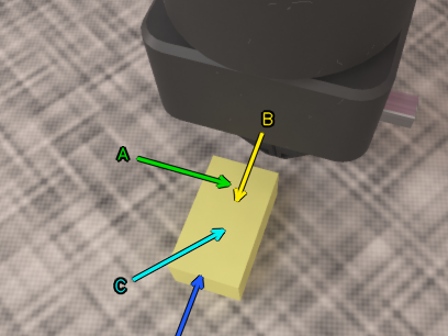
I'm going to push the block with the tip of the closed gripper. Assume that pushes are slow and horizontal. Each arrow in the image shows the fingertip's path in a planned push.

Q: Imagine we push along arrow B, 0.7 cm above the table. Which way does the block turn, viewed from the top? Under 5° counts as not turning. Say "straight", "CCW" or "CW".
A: straight
